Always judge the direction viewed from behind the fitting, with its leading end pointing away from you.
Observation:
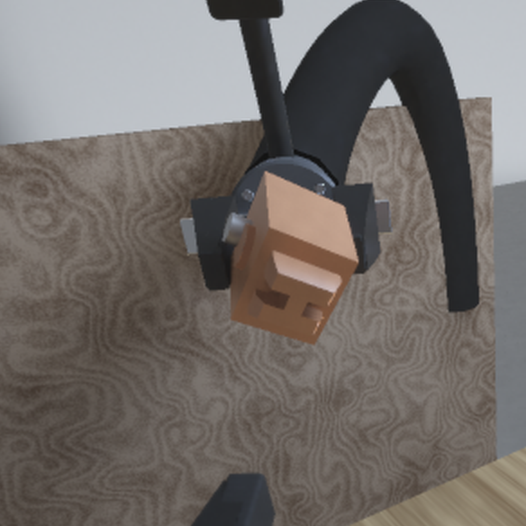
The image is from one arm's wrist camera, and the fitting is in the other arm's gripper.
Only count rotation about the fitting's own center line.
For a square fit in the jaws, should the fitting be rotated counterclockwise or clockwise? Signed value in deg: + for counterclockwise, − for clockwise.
-31.4
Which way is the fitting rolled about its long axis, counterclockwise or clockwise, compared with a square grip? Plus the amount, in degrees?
counterclockwise, 31.4°
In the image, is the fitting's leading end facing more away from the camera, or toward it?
toward
